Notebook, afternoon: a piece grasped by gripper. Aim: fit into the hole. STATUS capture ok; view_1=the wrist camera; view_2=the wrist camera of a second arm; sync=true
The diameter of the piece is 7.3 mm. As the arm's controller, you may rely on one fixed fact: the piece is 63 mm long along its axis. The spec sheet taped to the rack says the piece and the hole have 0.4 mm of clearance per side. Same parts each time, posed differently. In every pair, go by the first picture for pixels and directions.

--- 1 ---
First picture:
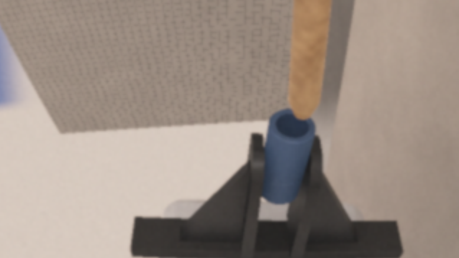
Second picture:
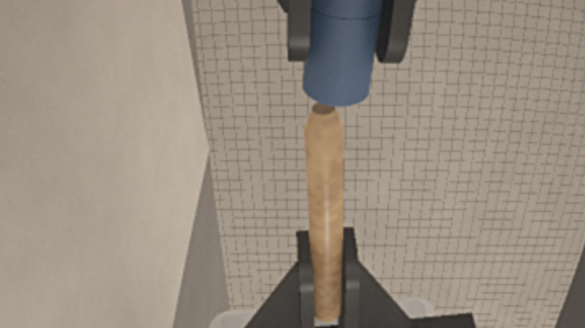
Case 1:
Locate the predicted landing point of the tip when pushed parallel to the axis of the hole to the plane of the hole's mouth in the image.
[299, 125]

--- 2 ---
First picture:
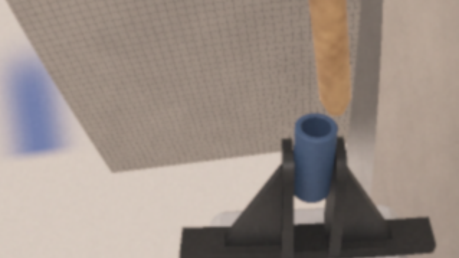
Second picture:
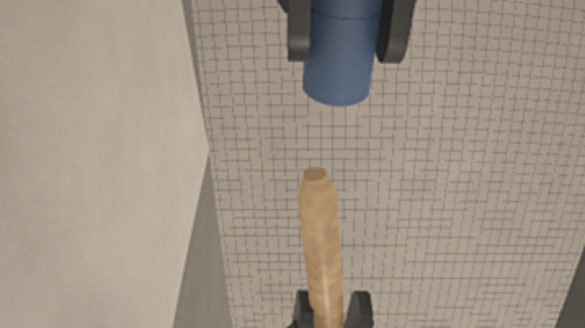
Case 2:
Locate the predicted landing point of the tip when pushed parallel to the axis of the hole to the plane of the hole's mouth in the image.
[331, 147]
